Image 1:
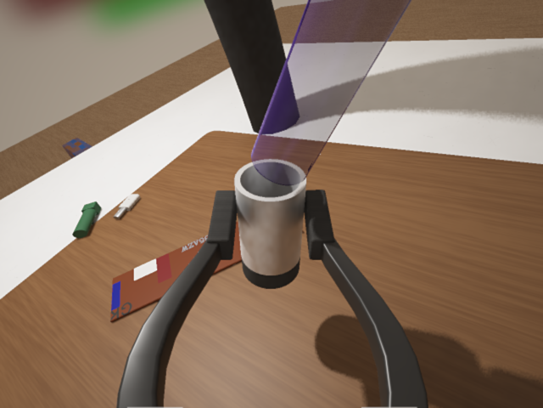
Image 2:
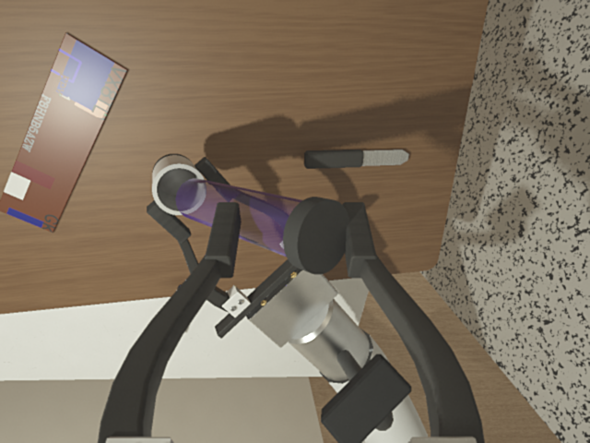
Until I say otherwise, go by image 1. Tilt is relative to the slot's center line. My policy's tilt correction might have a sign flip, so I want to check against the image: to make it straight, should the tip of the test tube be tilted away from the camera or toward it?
The tip should be tilted toward the camera.

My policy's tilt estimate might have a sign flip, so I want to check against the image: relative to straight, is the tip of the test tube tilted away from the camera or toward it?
The tip is tilted away from the camera.

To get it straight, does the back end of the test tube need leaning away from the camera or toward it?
Away from the camera

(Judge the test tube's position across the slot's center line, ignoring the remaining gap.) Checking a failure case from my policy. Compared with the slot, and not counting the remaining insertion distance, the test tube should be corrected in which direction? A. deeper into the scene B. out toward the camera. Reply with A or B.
A

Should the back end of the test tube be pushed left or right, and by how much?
Left, 18°

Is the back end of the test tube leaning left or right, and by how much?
Right, 18°

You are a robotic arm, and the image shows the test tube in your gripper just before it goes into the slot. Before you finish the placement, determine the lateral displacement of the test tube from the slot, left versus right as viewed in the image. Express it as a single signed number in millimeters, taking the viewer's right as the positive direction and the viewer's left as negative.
+4.1 mm

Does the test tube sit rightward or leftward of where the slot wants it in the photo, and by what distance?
Rightward, 4.1 mm
